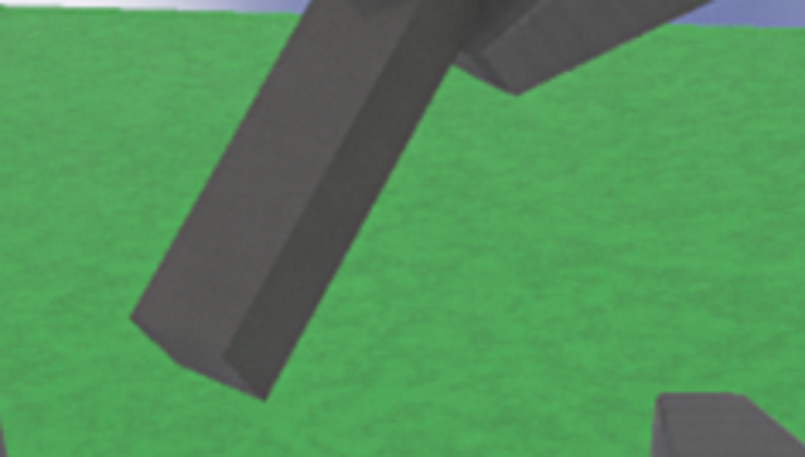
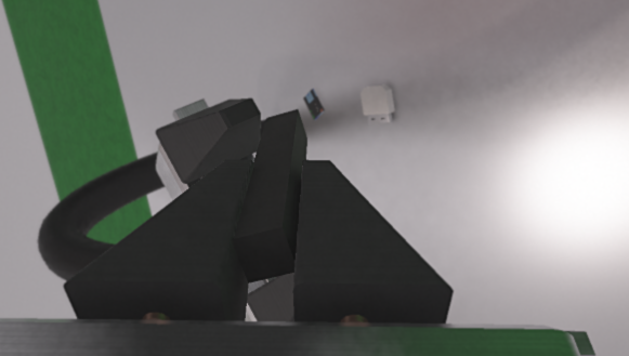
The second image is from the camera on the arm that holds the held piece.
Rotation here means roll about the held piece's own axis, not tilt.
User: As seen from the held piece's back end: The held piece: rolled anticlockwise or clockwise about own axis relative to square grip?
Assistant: Anticlockwise
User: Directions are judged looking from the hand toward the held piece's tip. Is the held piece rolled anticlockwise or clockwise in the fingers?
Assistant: Anticlockwise
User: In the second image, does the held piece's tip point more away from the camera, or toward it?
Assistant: Away
